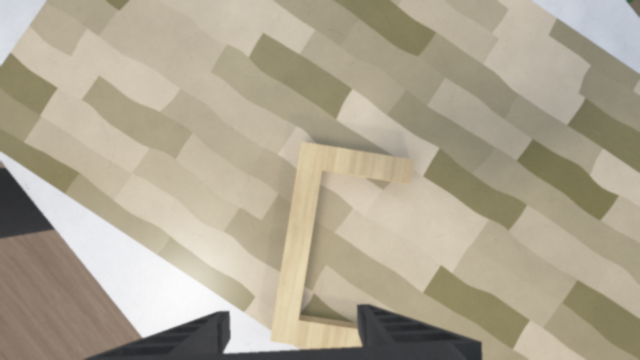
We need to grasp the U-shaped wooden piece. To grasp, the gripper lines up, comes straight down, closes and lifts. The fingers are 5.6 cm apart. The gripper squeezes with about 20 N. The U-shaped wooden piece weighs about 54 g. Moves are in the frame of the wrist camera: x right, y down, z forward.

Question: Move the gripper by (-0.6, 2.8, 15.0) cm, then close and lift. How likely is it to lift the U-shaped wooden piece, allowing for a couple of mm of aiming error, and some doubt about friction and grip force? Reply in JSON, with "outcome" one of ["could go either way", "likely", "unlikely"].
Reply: {"outcome": "likely"}
